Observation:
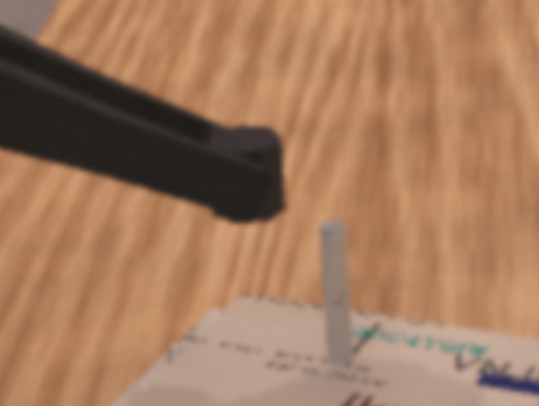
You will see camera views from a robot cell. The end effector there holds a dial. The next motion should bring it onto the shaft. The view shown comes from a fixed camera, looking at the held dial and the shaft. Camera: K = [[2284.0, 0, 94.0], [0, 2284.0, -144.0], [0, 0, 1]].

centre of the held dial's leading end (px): (248, 209)
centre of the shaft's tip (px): (332, 226)
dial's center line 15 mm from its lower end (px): (245, 158)
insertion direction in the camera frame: [0.08, 0.97, 0.24]
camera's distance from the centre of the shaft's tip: 61.8 cm
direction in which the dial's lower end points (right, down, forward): [0.08, 0.97, 0.25]
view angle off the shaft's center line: 66°
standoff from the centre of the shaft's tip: 0.9 mm
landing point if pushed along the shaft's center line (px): (249, 213)
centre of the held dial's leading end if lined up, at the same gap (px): (332, 223)
